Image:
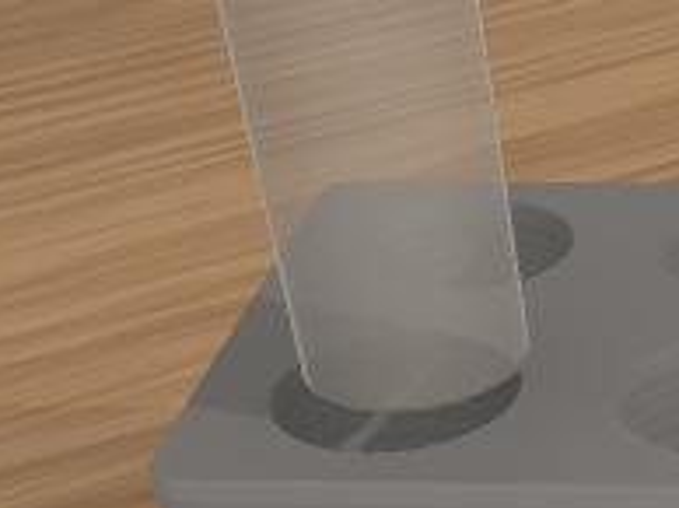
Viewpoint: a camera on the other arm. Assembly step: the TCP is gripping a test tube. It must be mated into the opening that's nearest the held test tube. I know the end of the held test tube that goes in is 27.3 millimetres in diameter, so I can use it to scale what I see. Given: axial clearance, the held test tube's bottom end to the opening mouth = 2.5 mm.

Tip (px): (418, 365)
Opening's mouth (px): (395, 389)
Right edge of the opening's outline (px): (520, 373)
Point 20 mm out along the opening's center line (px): (368, 231)
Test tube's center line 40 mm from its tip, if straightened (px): (361, 25)
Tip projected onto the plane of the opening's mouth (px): (421, 384)
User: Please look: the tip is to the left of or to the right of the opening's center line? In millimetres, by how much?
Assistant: Right, 3.1 mm
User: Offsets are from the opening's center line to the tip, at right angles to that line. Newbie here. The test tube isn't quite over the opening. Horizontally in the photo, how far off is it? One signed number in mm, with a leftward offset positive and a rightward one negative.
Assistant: -3.1 mm
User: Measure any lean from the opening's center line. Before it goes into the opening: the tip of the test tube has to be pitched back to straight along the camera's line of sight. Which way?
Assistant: Away from the lens
